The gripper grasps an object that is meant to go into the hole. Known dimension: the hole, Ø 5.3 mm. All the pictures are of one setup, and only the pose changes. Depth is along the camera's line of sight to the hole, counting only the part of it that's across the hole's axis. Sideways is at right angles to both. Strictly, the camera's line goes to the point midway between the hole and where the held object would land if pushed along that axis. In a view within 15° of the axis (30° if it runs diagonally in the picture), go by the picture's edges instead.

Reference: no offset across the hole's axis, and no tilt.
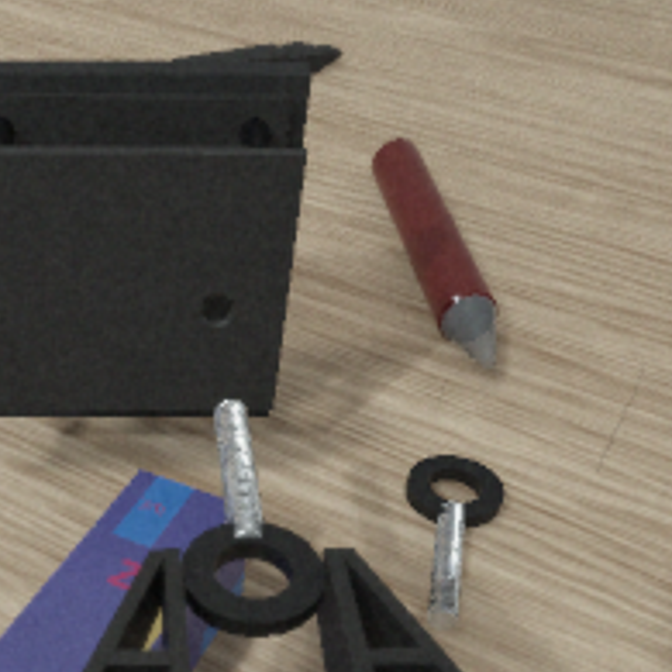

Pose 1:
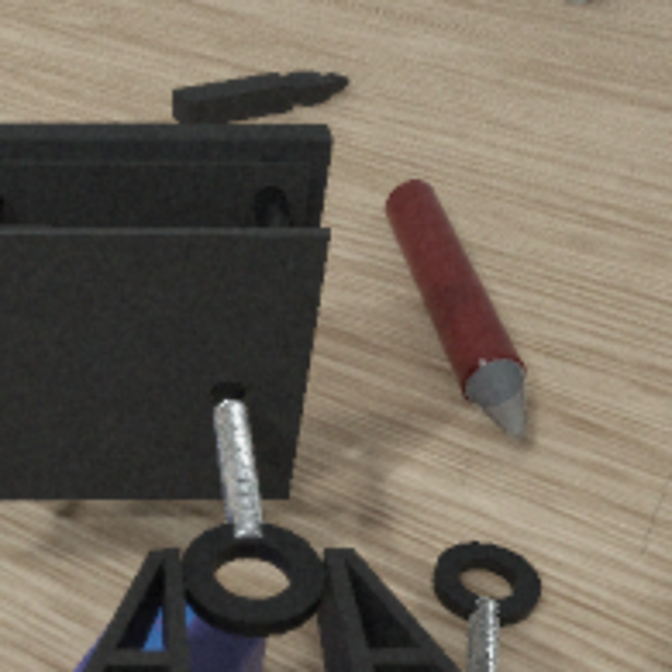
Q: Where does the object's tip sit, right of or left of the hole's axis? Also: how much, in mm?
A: 0.0 mm
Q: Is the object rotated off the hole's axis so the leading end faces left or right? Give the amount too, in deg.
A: 0°
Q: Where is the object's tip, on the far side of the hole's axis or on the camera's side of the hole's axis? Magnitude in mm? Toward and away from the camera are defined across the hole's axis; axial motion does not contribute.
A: 0.0 mm
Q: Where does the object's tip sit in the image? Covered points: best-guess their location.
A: [230, 412]
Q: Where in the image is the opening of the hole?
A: [228, 398]

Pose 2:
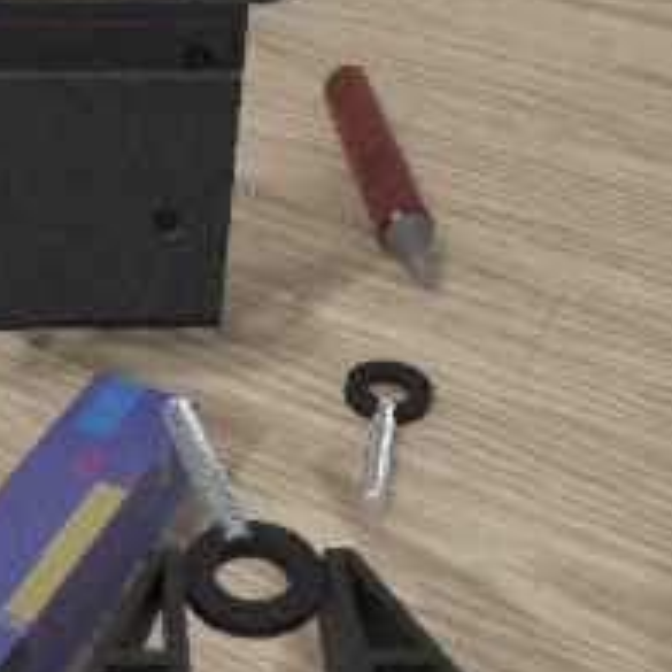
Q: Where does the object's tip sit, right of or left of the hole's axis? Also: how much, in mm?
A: Left, 1.2 mm
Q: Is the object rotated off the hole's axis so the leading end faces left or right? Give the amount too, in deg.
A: Left, 12°
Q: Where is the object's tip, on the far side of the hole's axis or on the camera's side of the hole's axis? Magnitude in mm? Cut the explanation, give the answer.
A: Camera's side, 2.7 mm
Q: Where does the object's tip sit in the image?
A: [178, 409]
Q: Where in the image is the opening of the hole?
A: [166, 223]

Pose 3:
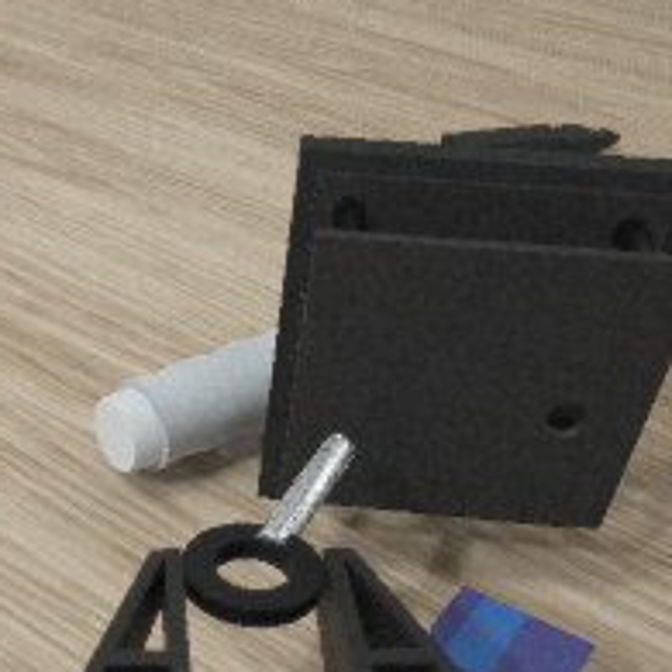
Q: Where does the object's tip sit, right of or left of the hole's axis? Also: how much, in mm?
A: Left, 32.5 mm
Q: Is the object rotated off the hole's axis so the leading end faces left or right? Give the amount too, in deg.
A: Right, 17°
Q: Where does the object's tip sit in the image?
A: [338, 449]
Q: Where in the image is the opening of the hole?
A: [565, 420]

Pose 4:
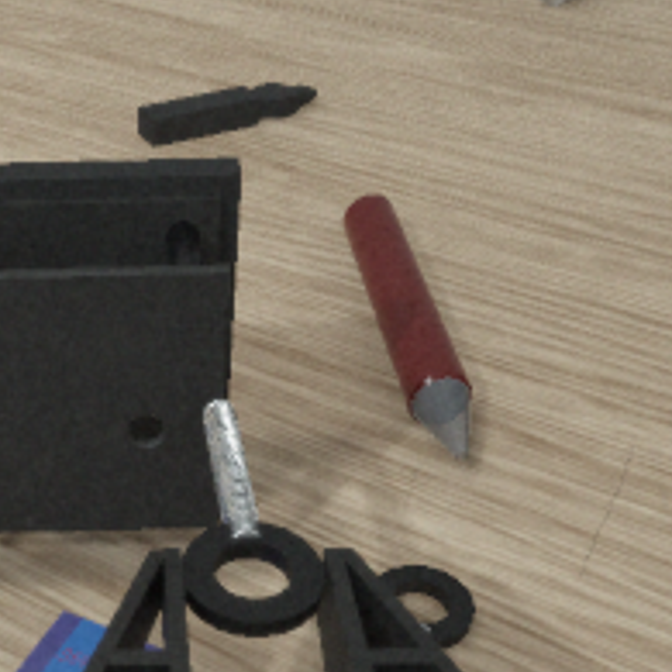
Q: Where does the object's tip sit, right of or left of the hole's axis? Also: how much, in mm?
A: Right, 11.0 mm
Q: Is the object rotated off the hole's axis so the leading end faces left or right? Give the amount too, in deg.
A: Left, 3°
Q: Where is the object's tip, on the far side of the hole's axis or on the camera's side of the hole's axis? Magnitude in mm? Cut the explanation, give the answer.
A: Camera's side, 3.0 mm
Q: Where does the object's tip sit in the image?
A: [219, 413]
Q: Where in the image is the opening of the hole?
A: [146, 431]

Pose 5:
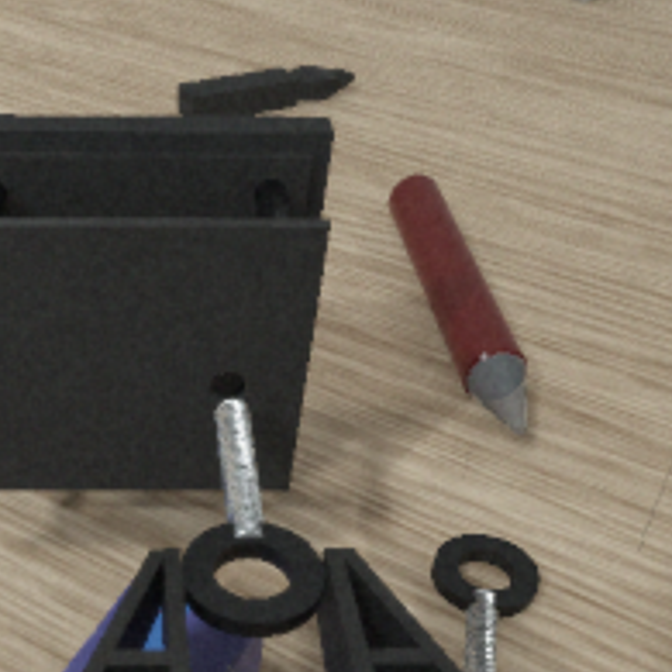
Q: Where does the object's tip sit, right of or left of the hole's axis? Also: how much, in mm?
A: 0.0 mm
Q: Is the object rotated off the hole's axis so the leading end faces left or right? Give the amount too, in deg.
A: 0°
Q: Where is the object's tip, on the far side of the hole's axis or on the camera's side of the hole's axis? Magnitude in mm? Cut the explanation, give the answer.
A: 0.0 mm
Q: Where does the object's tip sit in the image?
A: [232, 411]
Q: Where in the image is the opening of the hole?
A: [229, 388]

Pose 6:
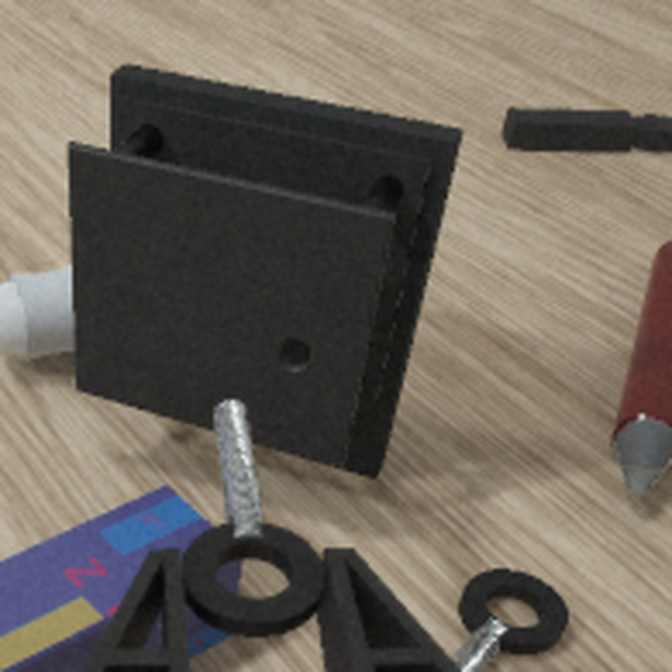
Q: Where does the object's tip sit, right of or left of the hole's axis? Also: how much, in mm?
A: Left, 3.0 mm
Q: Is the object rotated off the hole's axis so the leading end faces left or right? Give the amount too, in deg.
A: Left, 24°
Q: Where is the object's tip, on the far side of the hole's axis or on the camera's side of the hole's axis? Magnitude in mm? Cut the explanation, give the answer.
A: Camera's side, 3.1 mm
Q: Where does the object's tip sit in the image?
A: [230, 412]
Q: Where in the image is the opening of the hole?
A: [293, 354]

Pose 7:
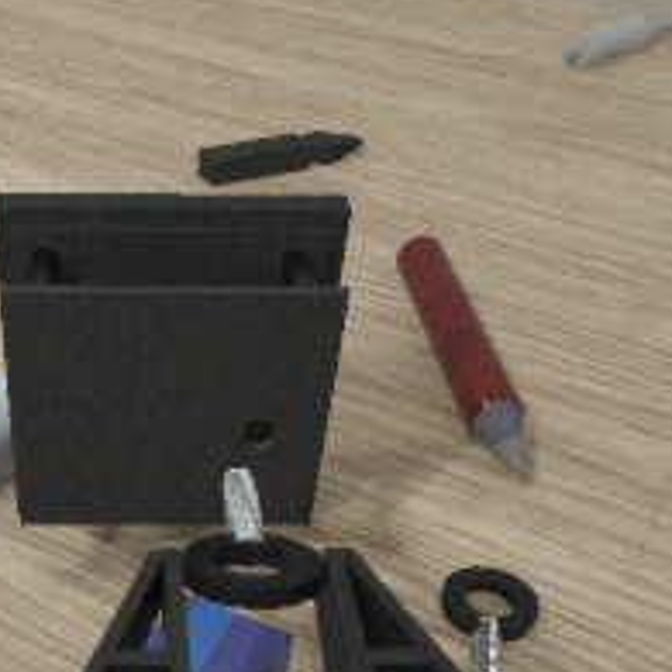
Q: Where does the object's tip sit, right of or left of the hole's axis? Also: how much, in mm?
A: Left, 4.1 mm
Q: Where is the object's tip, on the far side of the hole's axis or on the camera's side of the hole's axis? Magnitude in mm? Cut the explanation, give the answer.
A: Camera's side, 4.1 mm
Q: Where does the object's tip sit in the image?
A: [238, 482]
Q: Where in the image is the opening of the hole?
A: [257, 434]
